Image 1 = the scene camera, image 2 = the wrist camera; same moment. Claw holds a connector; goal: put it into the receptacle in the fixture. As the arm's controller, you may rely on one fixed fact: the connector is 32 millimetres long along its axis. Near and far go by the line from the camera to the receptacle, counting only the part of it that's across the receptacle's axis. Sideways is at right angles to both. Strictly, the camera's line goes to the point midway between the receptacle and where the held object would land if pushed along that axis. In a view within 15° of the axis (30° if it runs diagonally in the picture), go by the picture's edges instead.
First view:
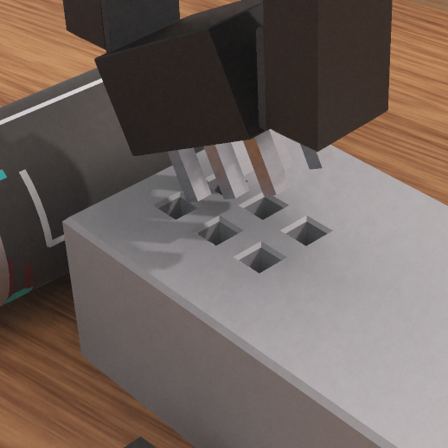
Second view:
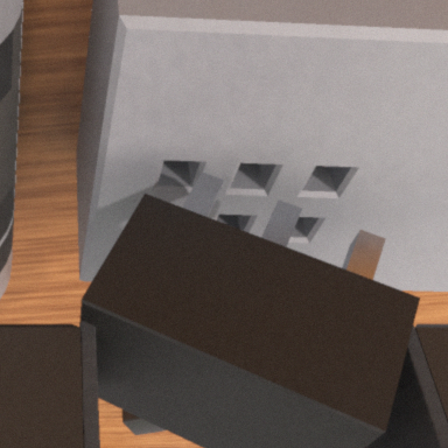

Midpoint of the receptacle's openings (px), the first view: (240, 217)
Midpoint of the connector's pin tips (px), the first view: (259, 182)
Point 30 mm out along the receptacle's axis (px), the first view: (234, 81)
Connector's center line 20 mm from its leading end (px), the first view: (221, 83)
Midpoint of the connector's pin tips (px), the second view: (274, 237)
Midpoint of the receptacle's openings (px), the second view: (241, 205)
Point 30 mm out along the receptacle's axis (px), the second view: (274, 366)
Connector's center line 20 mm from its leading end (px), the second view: (231, 335)
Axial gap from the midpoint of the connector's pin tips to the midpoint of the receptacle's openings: 9 mm
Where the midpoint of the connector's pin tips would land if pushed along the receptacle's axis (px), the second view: (264, 196)
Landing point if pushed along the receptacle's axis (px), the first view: (260, 219)
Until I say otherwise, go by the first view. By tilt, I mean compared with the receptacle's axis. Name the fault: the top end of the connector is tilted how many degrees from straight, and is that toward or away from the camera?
21 degrees away from the camera
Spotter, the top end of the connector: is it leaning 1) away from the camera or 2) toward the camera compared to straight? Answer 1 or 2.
1
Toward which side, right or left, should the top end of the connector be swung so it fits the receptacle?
right
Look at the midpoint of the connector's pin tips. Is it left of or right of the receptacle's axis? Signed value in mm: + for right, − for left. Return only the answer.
+4
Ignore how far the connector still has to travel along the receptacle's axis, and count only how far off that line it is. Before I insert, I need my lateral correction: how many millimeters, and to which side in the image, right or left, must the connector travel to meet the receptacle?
4 mm, left
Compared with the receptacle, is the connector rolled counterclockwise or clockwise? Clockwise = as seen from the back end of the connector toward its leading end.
Counterclockwise
